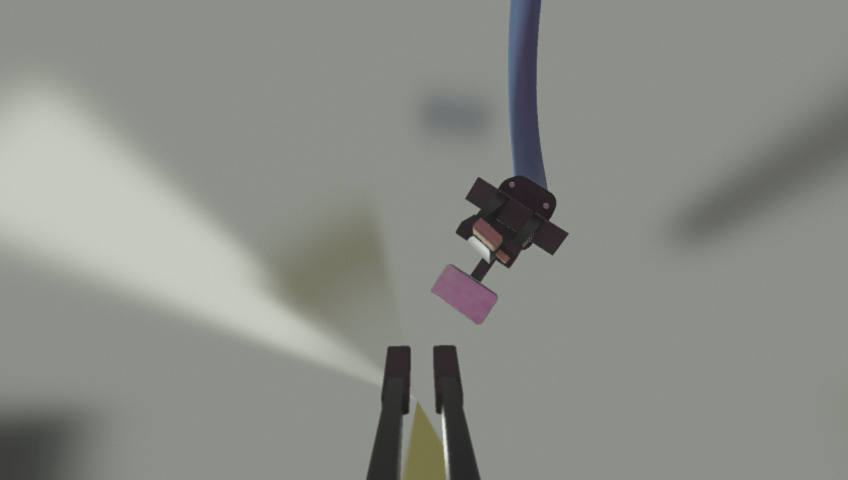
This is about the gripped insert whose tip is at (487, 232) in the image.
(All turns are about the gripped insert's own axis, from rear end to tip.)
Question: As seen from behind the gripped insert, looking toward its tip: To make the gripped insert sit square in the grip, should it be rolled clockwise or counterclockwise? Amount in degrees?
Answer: Clockwise, 9°
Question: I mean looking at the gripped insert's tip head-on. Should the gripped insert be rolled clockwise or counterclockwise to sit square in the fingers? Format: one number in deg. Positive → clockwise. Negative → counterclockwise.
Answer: -9
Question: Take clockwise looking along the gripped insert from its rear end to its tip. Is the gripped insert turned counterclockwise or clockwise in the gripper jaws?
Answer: Counterclockwise
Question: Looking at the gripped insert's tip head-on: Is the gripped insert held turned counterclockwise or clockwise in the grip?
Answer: Clockwise
